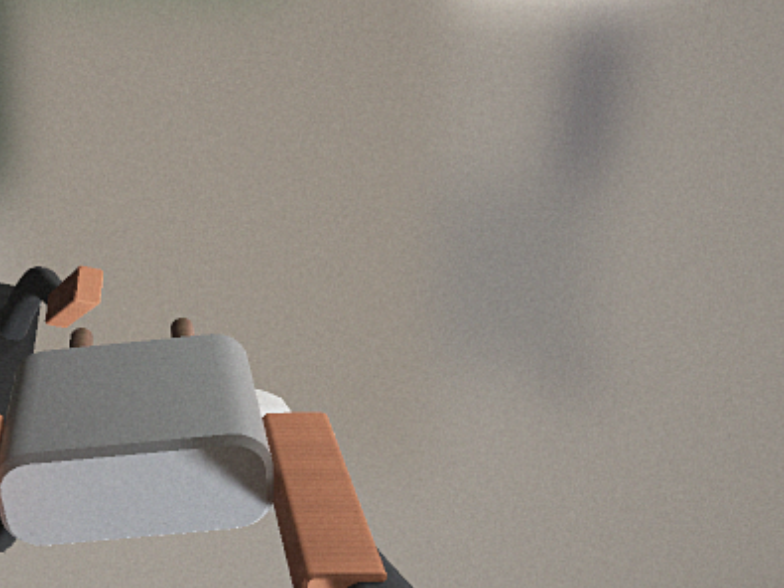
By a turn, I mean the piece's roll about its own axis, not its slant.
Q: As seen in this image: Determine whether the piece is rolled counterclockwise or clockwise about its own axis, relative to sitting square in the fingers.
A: counterclockwise
